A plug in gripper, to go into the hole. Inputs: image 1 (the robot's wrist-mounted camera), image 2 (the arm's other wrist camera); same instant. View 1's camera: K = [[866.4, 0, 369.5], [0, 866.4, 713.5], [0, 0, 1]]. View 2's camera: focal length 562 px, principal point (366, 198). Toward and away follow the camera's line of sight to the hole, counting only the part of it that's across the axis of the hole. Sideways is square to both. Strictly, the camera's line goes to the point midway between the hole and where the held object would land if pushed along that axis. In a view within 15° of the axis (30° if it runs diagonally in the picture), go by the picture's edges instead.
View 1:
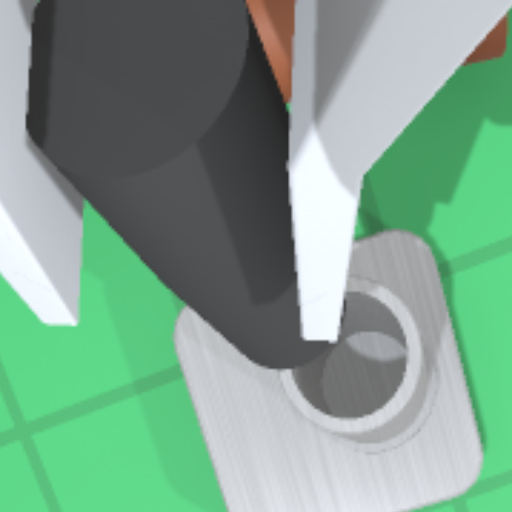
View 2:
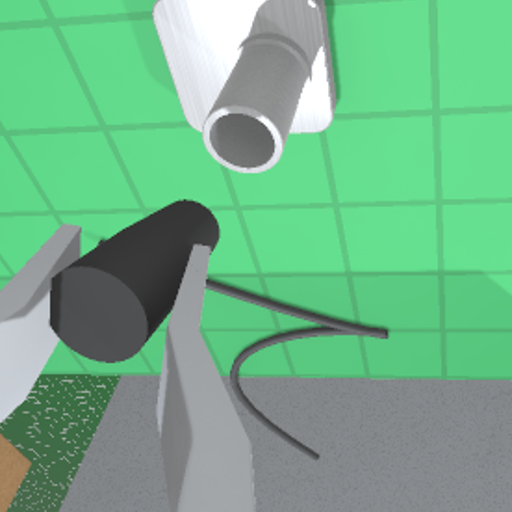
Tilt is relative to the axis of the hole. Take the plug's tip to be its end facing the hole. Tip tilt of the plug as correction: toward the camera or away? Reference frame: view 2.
As correction, the tip should be tilted 15° toward the camera.
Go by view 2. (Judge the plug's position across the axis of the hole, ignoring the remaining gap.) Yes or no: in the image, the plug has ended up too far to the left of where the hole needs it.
Yes
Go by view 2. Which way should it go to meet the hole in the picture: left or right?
Right
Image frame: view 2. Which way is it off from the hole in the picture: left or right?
Left
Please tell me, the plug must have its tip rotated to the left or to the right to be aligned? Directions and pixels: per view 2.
To the left.
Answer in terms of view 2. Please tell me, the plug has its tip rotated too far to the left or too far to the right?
Too far to the right.
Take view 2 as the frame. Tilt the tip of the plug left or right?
Left
